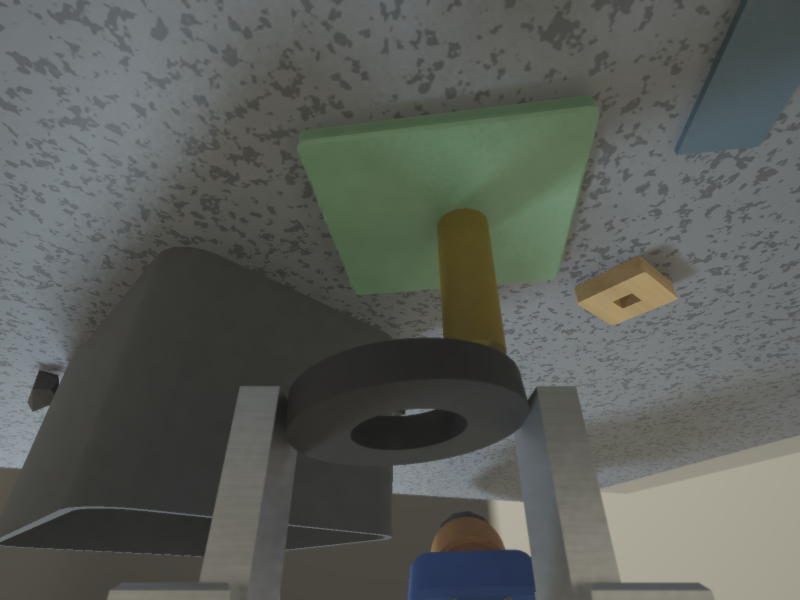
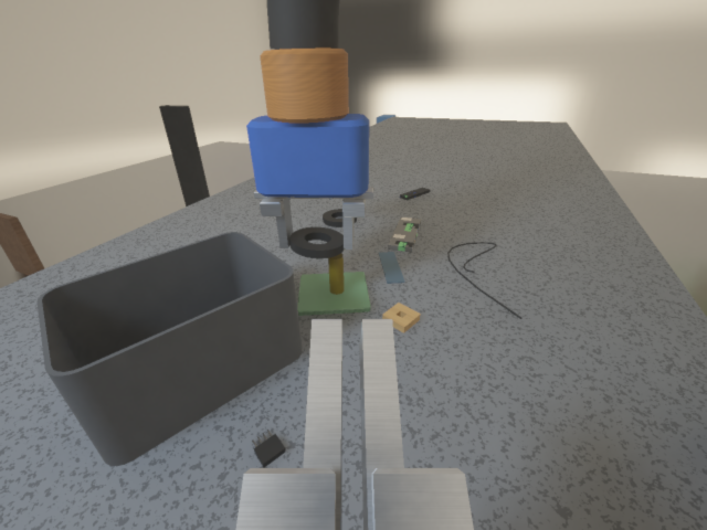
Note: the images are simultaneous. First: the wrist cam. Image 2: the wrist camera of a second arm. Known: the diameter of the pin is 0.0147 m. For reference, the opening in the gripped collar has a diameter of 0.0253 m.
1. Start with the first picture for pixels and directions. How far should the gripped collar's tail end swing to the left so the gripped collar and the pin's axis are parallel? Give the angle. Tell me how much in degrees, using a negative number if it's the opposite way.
6
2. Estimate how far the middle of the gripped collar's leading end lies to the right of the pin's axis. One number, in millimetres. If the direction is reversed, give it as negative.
-16.7
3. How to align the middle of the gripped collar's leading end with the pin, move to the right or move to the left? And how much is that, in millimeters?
16.7 mm right
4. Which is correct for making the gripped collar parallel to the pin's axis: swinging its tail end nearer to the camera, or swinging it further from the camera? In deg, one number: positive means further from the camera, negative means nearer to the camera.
1
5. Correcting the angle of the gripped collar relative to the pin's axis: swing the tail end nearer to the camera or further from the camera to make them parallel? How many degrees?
1° further
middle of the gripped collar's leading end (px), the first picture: [405, 395]
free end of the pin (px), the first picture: [475, 354]
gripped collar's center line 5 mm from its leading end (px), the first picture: [407, 416]
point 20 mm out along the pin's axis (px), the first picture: [484, 438]
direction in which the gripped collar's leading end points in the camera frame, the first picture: [-0.09, -0.81, 0.57]
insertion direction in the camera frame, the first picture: [0.00, -0.84, 0.55]
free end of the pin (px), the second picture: [335, 255]
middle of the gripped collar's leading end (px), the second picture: [317, 245]
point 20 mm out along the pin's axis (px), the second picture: [334, 236]
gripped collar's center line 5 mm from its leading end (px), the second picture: [317, 241]
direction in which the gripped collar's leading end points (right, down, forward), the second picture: [-0.07, 0.88, 0.46]
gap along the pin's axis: 10.2 mm
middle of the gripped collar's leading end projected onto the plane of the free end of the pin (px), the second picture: [318, 255]
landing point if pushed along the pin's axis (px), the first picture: [405, 354]
